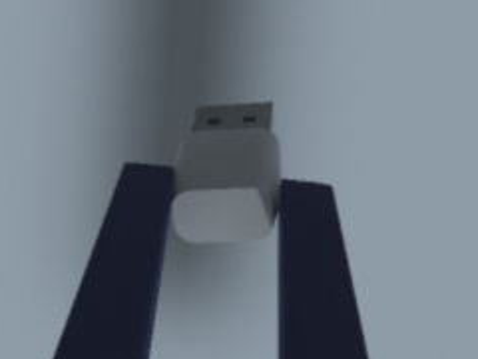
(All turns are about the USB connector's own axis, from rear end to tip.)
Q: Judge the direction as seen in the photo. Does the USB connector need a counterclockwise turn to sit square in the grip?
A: No

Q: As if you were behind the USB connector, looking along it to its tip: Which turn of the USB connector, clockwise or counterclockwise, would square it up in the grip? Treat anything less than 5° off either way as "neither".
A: Clockwise
